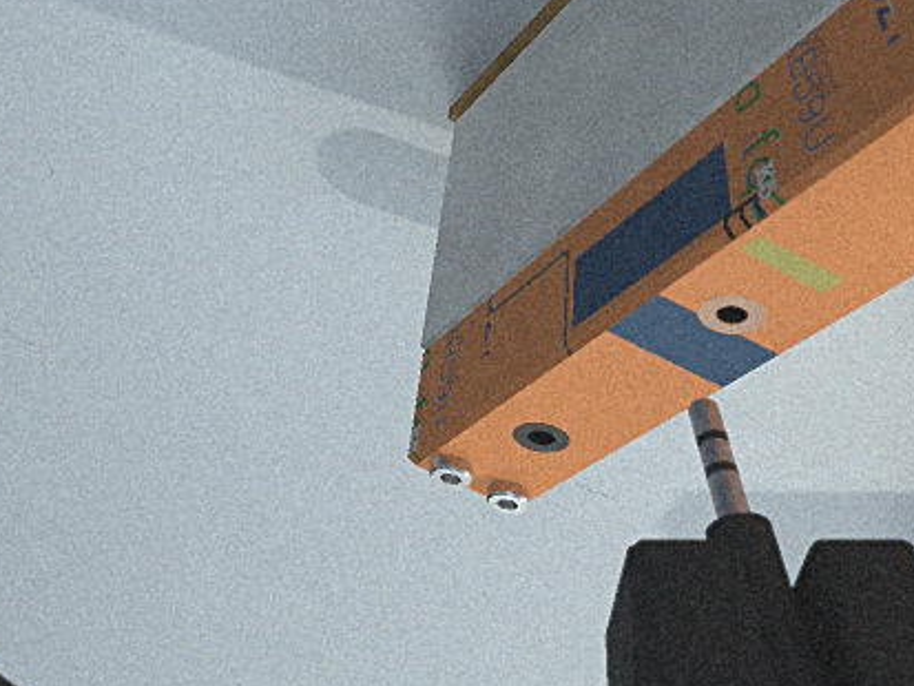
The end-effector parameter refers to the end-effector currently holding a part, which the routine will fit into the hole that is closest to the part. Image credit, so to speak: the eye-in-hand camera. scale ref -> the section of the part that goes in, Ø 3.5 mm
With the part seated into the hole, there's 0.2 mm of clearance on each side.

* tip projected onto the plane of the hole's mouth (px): (694, 305)
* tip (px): (701, 403)
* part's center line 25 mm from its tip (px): (773, 651)
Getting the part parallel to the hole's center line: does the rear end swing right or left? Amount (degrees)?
left, 11°
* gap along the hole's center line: 12.6 mm
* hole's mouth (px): (731, 314)
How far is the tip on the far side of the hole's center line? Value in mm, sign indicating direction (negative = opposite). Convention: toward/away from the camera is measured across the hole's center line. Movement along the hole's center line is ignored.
-1.8
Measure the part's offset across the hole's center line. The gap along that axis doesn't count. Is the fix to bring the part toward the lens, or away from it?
Away from the lens, 1.8 mm.
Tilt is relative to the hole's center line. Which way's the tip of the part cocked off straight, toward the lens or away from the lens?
Away
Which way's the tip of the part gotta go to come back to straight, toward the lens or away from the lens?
Toward
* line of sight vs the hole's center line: 57°
